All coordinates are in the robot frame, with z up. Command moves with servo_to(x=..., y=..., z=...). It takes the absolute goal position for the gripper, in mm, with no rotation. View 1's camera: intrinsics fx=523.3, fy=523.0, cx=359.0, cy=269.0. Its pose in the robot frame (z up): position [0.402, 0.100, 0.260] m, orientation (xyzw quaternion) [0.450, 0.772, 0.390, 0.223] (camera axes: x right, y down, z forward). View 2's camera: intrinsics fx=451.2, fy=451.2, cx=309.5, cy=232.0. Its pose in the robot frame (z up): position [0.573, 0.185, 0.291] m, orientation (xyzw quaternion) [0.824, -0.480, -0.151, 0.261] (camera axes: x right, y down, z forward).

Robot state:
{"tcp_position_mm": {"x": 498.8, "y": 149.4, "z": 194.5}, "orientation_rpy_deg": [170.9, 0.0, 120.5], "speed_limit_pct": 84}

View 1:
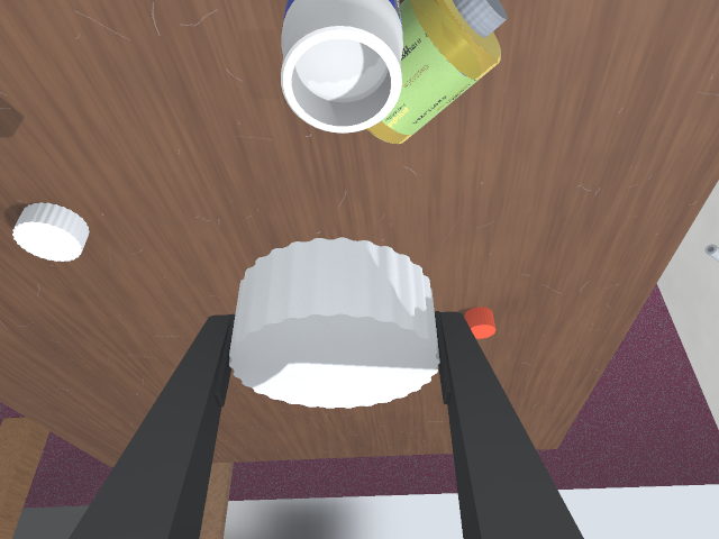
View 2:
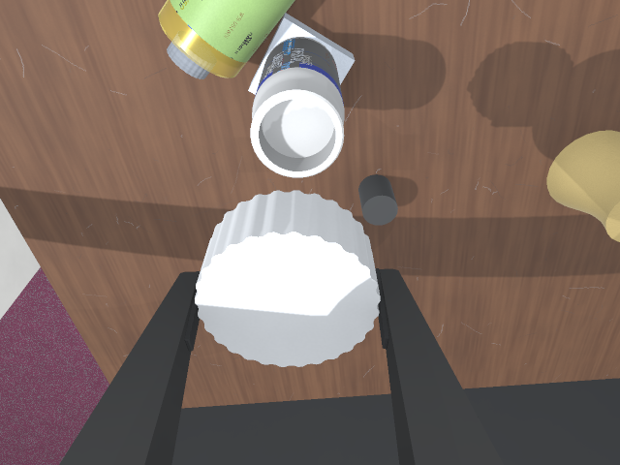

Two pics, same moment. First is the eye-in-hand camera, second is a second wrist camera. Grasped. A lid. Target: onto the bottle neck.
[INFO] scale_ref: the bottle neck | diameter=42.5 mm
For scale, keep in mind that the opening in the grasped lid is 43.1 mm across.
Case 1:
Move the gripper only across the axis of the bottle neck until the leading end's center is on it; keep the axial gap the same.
servo_to(x=498.9, y=149.4, z=194.5)

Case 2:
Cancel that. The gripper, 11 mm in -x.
servo_to(x=487.8, y=149.4, z=194.5)

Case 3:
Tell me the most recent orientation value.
[170.9, 0.0, 120.5]
